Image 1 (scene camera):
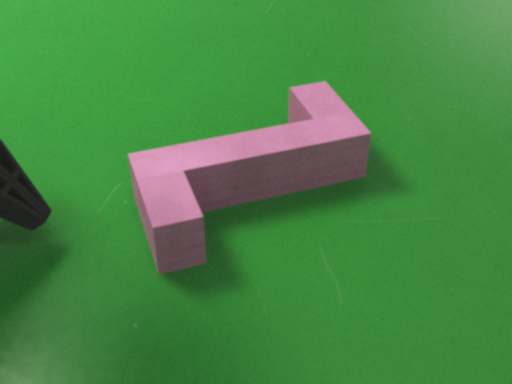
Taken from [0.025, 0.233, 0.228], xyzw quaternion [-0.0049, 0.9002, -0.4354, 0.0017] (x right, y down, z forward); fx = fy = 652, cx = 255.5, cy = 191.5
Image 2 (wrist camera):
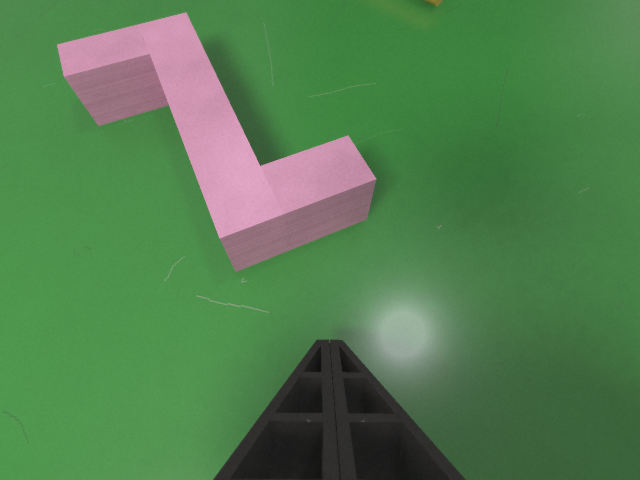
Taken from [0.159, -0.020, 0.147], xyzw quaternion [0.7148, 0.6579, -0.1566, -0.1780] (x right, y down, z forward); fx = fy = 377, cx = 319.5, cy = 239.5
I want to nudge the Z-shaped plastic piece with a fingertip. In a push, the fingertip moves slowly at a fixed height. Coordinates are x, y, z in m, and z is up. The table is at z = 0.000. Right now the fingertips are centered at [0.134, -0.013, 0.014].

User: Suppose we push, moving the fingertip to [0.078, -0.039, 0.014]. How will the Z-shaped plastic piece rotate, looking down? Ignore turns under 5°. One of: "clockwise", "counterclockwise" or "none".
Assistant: none

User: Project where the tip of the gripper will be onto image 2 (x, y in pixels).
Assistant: [254, 219]

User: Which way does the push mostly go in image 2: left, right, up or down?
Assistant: up

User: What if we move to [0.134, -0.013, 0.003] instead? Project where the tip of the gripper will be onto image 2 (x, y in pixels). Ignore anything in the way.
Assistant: [328, 358]
